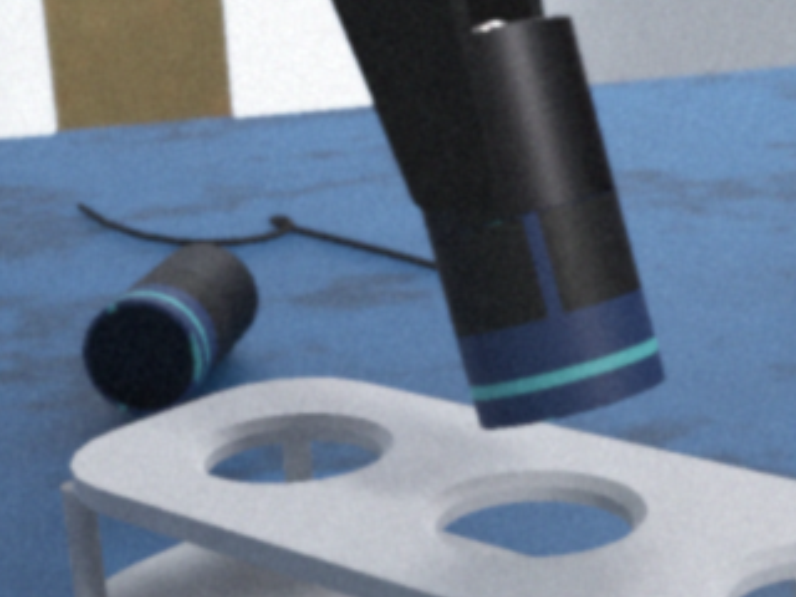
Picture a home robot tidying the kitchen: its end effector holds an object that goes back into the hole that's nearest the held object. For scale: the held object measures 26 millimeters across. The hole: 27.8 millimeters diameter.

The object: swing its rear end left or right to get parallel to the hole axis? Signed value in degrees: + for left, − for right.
-13
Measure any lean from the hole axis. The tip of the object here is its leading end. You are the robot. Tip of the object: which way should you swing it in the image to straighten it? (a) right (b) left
b
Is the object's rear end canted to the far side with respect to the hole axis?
Yes
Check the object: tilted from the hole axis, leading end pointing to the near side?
Yes
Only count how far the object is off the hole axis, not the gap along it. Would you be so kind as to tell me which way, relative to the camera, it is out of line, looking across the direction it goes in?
Toward the camera
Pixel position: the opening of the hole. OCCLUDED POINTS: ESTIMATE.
[534, 511]
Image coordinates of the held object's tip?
[573, 404]
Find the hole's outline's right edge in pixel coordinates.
[634, 508]
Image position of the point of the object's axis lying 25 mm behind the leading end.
[525, 224]
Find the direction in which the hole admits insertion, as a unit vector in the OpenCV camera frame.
[0.04, 0.95, 0.31]
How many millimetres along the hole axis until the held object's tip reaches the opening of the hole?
16.1 mm
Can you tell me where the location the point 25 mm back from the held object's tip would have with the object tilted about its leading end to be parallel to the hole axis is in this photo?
[568, 222]
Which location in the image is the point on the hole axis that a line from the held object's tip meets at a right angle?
[530, 401]
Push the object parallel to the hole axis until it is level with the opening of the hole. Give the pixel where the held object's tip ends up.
[575, 514]
